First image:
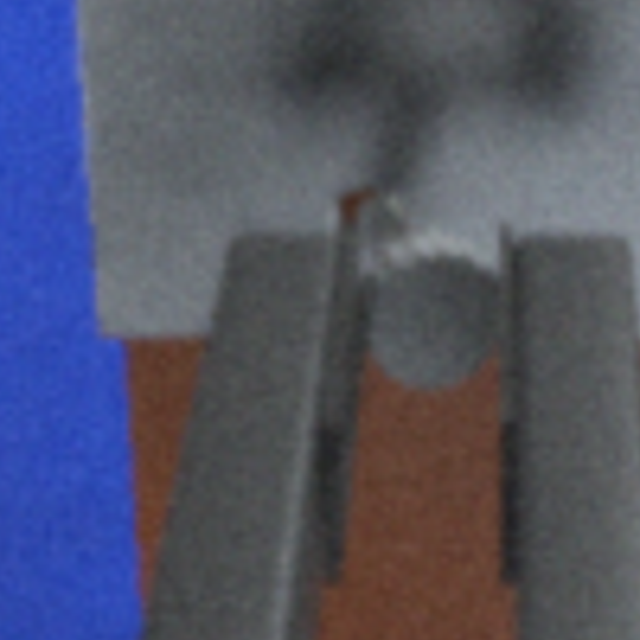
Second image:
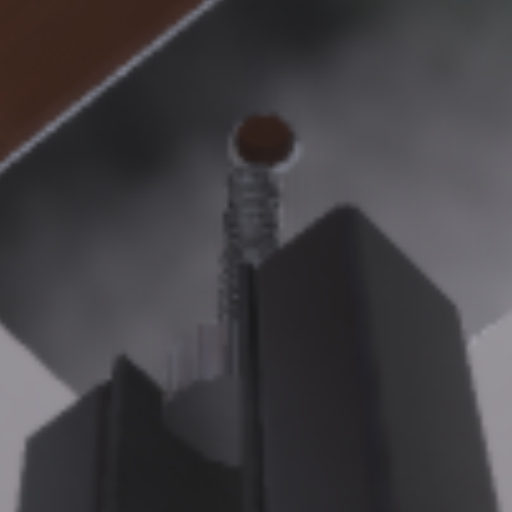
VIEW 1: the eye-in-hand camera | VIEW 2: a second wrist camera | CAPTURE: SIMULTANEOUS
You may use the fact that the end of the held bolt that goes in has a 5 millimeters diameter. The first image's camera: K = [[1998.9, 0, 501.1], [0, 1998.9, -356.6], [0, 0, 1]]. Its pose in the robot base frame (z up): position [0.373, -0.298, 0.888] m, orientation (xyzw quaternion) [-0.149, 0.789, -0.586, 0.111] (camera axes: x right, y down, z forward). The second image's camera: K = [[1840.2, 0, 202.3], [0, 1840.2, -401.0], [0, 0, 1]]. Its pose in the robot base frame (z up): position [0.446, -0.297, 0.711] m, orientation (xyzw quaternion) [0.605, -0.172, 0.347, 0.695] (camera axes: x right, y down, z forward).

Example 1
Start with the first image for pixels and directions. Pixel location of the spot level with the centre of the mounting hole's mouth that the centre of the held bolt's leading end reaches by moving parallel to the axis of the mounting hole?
(384, 207)
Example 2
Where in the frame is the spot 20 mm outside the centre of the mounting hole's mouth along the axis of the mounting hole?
(346, 351)
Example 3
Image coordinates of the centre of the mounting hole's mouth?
(362, 217)
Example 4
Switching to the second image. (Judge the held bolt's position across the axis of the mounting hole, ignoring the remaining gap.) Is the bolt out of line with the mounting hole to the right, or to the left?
left
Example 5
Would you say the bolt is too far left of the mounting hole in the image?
Yes
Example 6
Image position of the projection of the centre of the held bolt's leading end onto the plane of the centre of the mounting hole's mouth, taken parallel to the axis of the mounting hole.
(254, 168)
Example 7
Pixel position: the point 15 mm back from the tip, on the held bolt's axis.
(245, 336)
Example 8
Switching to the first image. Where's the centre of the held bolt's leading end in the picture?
(383, 218)
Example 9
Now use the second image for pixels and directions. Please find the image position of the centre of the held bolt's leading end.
(255, 181)
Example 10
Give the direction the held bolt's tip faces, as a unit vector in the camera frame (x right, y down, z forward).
[0.07, -0.55, 0.83]
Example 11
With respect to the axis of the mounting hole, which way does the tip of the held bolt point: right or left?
Right
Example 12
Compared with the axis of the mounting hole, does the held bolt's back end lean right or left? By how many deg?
5° left
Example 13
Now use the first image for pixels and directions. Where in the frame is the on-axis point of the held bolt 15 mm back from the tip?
(418, 284)
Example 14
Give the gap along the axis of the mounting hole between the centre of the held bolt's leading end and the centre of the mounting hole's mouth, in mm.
1.9
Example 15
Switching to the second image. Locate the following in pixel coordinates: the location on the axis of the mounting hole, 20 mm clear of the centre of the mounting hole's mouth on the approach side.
(273, 293)
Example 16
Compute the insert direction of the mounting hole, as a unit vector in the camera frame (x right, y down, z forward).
[0.00, -0.28, 0.96]
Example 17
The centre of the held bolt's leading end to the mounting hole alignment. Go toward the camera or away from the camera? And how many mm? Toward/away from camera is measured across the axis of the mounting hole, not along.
2.2 mm toward
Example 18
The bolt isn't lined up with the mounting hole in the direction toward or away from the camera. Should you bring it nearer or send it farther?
Nearer
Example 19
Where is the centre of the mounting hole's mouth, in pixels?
(264, 145)
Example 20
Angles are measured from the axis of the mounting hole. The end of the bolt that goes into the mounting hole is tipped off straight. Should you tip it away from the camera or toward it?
away
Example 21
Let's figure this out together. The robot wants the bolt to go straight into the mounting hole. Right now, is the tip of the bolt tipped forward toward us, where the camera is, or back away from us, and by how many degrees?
Forward toward us, 17 degrees.
